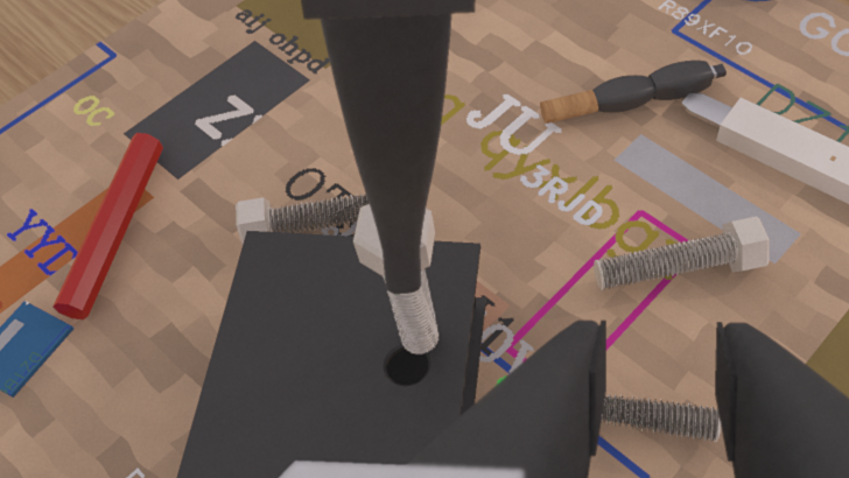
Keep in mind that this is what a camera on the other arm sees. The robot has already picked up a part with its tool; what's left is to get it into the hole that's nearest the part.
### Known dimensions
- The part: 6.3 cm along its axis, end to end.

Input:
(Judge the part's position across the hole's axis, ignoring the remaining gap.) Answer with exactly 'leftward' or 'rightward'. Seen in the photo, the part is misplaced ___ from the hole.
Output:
rightward

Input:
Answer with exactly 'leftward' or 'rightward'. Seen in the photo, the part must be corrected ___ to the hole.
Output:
leftward

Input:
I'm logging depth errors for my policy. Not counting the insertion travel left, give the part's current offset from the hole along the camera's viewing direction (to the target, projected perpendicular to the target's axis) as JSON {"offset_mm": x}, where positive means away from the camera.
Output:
{"offset_mm": 7.7}

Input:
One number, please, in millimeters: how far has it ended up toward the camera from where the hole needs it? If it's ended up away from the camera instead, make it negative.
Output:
-7.7 mm
